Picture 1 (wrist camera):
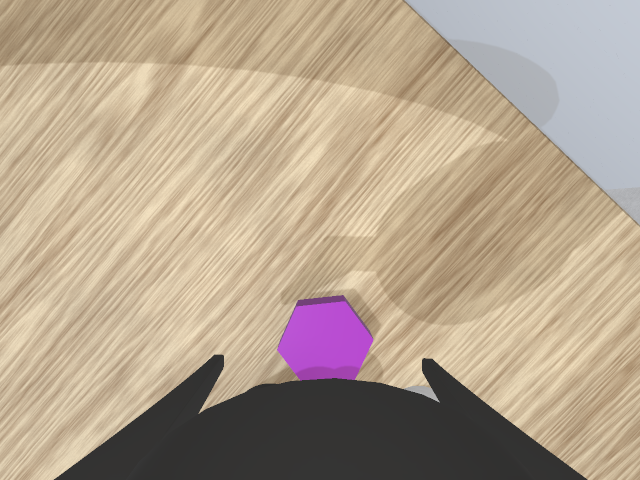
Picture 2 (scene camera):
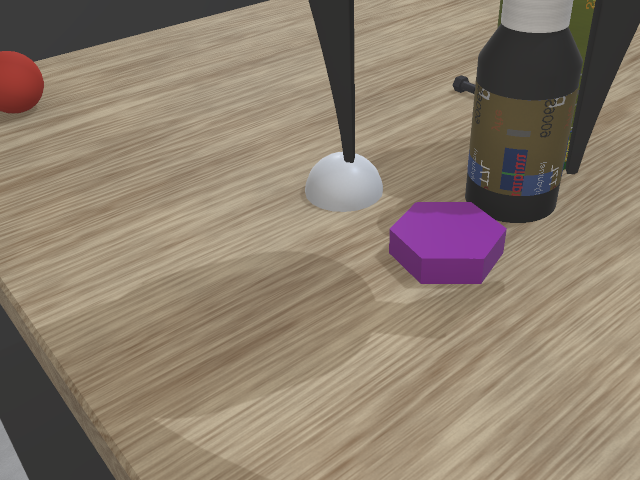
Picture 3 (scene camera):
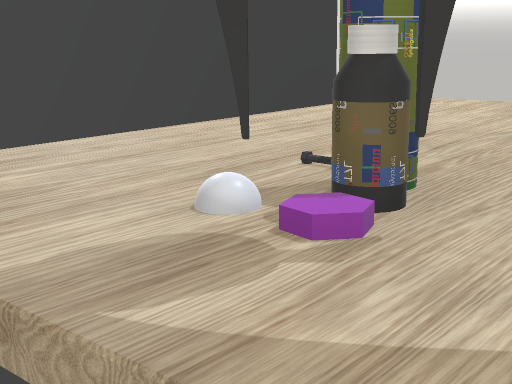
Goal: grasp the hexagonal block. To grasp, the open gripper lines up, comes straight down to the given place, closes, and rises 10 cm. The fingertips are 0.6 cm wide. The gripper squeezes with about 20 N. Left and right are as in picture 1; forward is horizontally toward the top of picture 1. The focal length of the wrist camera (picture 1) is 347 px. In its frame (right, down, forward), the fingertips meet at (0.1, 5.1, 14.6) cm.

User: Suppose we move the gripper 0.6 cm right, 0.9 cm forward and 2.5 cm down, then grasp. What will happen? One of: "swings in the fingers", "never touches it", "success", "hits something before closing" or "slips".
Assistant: never touches it
